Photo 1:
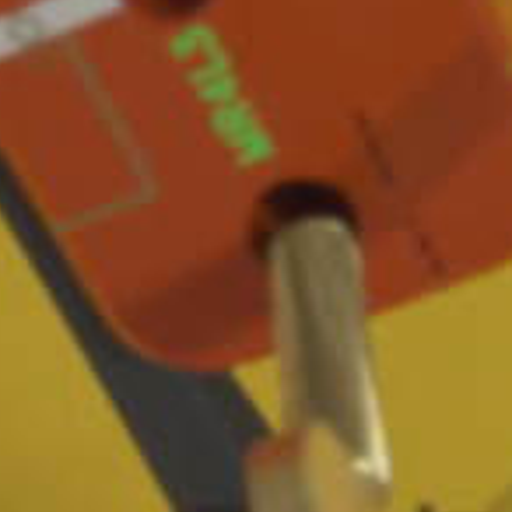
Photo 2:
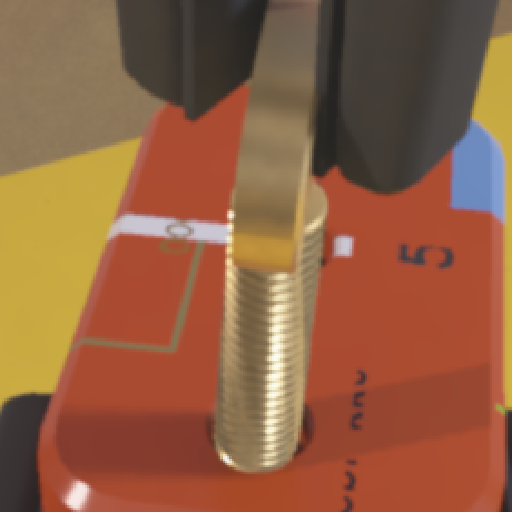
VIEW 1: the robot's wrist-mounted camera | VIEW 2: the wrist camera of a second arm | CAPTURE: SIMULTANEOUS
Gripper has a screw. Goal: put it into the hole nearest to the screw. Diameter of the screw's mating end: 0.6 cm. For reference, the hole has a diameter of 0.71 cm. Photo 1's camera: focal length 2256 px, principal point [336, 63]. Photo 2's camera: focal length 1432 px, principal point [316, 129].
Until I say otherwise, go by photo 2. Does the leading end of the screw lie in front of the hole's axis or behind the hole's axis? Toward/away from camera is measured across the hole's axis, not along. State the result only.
In front
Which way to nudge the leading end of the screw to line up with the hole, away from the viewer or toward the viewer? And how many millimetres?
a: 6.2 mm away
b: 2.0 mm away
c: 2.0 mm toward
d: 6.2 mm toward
b
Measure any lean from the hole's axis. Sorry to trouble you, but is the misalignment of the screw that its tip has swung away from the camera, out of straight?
Yes
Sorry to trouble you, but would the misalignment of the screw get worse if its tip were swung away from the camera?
Yes
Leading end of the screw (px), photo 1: [313, 253]
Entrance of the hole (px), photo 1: [301, 226]
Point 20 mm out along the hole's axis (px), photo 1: [293, 410]
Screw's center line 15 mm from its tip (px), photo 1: [329, 401]
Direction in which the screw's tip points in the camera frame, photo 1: [-0.08, -0.52, 0.85]
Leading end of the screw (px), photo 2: [255, 440]
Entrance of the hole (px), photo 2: [260, 424]
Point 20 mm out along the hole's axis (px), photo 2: [268, 207]
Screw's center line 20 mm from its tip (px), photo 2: [275, 243]
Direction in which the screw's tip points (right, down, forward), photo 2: [-0.09, 0.75, 0.66]
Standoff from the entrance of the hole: 0.4 mm
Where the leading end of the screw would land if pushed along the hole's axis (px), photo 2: [255, 444]
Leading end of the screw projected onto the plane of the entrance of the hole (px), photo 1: [313, 250]
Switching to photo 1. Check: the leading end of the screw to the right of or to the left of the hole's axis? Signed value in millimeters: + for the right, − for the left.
0.8
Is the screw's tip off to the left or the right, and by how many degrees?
The left, 5°
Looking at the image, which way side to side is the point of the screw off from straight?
Left
